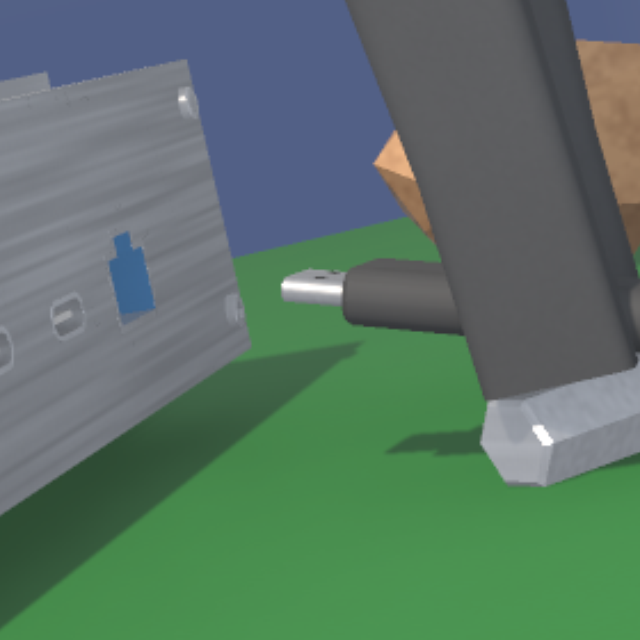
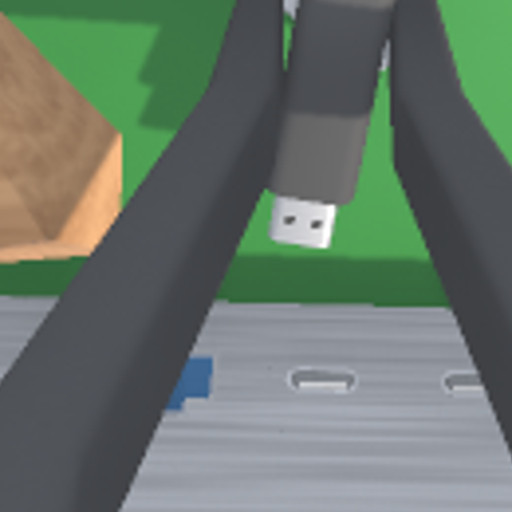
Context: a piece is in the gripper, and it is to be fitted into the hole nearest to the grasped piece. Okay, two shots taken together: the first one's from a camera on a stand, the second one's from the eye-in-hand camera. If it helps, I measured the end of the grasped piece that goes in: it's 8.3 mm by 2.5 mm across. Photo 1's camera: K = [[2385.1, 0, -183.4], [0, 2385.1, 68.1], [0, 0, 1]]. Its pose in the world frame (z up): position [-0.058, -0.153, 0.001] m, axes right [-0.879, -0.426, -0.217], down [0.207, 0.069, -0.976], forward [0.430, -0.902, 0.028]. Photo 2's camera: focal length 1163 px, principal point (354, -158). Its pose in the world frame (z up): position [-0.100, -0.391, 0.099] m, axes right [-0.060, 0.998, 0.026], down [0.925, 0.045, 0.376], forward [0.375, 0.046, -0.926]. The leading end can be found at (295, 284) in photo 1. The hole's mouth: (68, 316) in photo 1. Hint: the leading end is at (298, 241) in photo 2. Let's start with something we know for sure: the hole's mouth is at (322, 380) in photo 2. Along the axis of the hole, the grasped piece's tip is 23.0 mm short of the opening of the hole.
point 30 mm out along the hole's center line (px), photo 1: (351, 267)
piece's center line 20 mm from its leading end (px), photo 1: (492, 301)
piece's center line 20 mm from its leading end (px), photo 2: (326, 99)
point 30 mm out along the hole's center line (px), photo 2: (334, 205)
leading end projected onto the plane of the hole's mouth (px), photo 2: (291, 372)
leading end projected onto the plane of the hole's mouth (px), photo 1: (84, 321)
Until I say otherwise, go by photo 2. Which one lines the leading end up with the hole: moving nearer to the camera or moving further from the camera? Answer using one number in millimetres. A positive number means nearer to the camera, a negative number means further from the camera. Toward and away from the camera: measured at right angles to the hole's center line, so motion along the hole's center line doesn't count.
1.1
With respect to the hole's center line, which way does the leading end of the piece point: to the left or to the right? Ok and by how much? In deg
7.6° left
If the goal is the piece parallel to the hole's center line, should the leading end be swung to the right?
yes
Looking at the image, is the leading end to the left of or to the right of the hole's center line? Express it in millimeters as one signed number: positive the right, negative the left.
-4.4
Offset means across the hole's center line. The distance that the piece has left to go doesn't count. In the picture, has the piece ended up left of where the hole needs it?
Yes
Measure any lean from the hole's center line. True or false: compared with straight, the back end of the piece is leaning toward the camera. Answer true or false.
false
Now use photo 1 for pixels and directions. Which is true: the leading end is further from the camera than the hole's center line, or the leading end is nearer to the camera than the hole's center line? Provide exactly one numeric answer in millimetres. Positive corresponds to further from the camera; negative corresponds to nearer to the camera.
4.4
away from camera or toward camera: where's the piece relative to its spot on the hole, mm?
away from camera, 4.4 mm
